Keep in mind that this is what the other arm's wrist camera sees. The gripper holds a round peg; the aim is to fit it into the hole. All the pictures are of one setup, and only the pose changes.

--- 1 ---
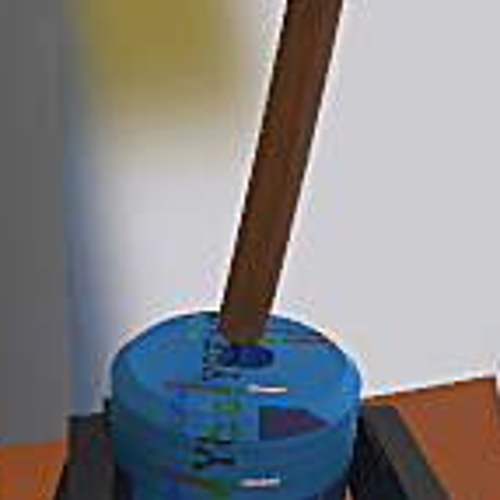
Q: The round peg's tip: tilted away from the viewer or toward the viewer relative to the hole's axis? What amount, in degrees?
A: Away, 2 degrees

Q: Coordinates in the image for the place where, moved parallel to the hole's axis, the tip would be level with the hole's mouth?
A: [237, 358]

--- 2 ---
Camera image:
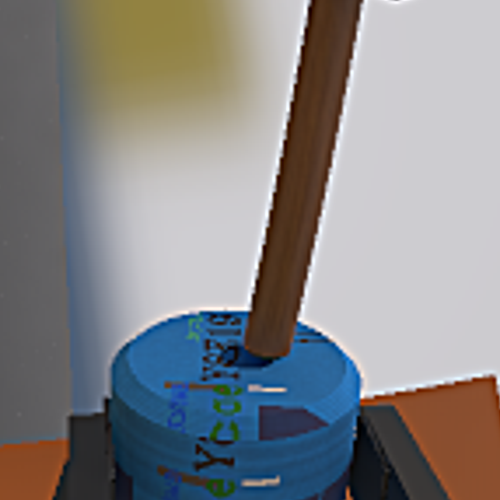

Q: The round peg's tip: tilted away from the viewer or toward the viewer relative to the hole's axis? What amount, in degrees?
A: Toward, 6 degrees

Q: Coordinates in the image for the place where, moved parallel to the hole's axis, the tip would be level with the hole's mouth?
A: [264, 356]

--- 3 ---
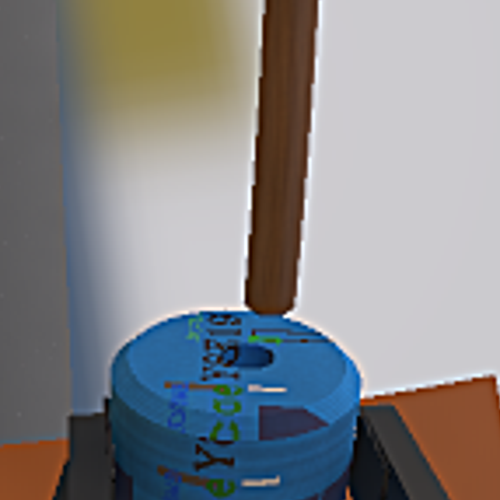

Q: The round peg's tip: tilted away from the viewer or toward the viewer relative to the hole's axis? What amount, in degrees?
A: Toward, 5 degrees

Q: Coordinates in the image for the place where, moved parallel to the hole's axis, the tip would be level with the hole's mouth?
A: [263, 370]

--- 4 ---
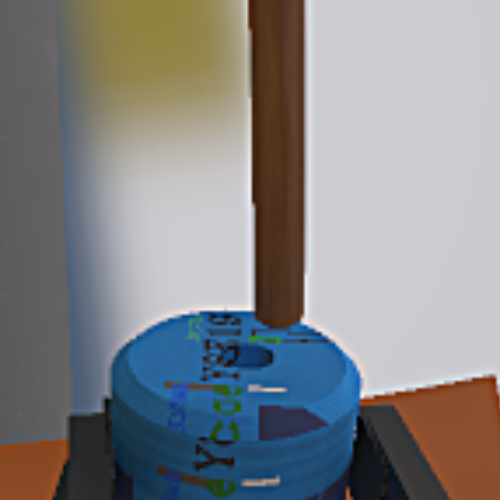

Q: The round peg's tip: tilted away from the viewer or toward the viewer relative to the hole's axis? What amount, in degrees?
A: Away, 5 degrees

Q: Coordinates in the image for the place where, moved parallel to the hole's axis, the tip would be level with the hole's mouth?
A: [274, 364]

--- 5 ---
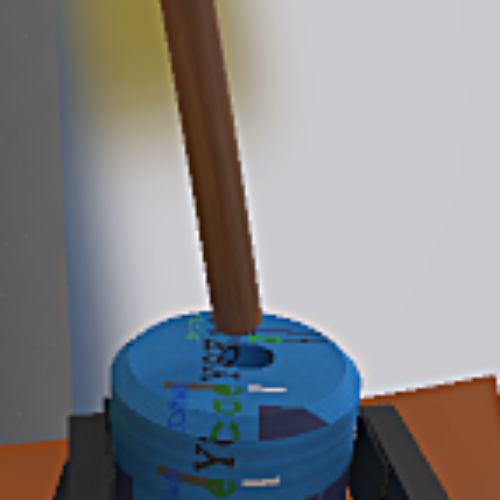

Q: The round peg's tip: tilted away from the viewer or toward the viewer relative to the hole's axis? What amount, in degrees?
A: Away, 3 degrees

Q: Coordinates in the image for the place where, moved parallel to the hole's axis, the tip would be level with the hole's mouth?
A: [237, 351]

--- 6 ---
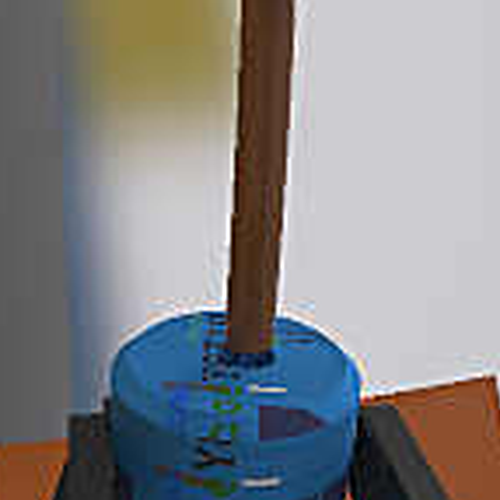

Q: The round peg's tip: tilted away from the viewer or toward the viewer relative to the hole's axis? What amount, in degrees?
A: 0 degrees

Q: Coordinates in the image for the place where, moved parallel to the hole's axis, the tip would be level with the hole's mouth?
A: [247, 356]

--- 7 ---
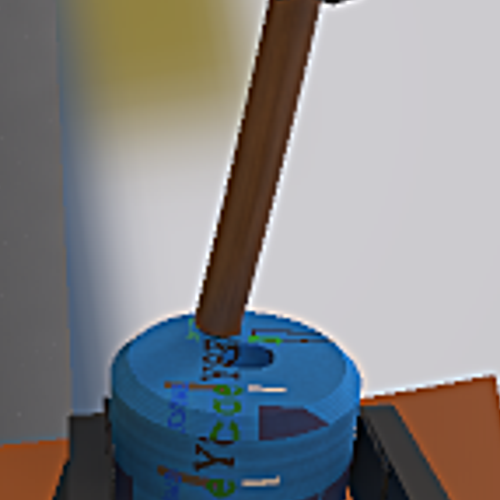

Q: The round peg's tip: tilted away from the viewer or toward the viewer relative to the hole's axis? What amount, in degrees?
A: 0 degrees

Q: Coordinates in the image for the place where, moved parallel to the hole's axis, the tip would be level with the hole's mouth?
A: [215, 333]

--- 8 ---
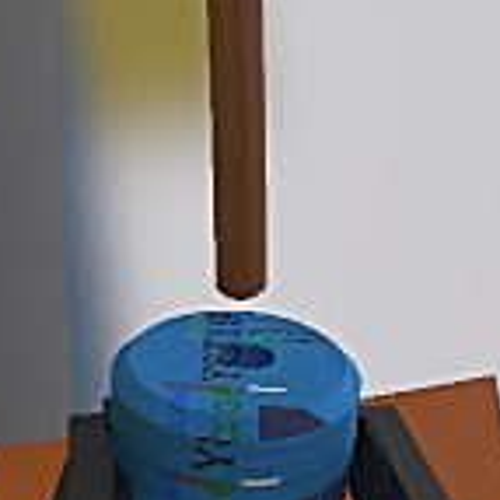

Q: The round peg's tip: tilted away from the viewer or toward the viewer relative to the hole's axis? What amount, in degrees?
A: Away, 3 degrees

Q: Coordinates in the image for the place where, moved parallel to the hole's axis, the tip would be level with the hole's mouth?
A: [235, 363]
